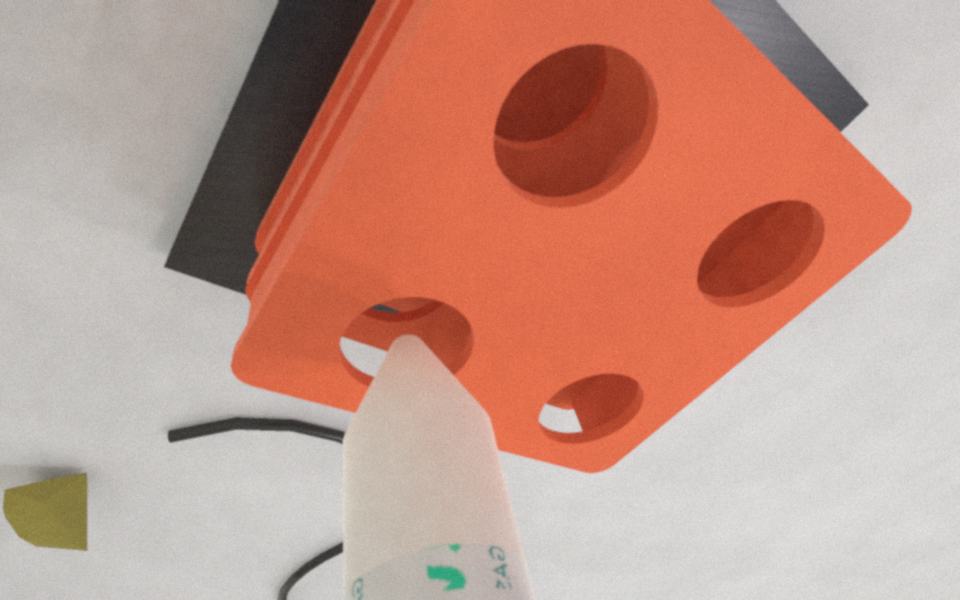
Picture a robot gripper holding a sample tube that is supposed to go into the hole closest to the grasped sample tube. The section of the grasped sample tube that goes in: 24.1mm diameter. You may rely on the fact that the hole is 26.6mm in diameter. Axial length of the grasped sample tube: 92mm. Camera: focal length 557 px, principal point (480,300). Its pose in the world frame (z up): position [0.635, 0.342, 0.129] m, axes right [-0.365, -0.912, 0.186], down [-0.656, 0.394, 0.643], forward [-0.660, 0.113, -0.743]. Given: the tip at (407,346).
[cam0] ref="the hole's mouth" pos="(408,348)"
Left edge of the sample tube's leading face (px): (391,348)
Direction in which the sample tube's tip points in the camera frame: [-0.19, -0.64, 0.74]
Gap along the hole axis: 2.4 mm
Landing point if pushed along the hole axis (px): (406,337)
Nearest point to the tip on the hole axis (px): (409,357)

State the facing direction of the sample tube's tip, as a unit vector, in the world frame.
[0.00, 0.00, -1.00]

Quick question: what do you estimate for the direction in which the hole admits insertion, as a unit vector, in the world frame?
[0.00, 0.00, -1.00]

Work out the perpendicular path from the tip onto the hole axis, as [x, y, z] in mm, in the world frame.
[-2.9, 1.0, 0.0]

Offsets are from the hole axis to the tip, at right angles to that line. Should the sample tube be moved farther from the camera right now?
Yes

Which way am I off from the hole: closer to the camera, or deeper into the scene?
Closer to the camera.
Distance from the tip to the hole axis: 3.1 mm
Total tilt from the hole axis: 0.0°
